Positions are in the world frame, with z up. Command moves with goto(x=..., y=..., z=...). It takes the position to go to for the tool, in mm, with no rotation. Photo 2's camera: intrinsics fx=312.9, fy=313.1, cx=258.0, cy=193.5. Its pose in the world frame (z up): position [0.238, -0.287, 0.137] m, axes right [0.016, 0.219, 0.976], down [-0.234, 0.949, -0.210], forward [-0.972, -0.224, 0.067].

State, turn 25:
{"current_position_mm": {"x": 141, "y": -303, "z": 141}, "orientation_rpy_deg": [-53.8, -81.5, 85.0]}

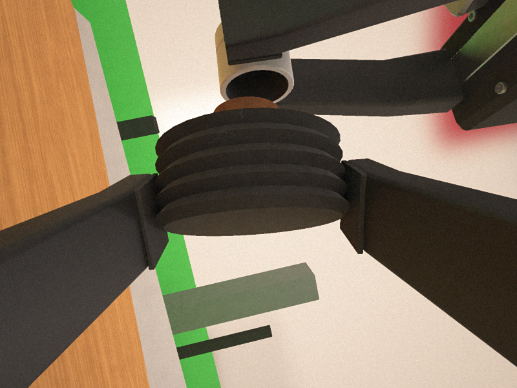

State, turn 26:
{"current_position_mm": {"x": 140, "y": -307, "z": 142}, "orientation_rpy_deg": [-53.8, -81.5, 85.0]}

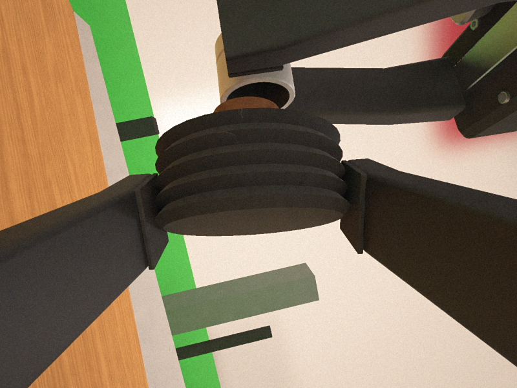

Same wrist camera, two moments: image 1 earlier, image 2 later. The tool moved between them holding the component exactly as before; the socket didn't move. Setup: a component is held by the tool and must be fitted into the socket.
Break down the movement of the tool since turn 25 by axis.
{"x": -1, "y": -4, "z": 1}

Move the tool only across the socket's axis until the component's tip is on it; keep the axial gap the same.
goto(x=132, y=-306, z=147)

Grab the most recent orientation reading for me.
[-53.8, -81.5, 85.0]
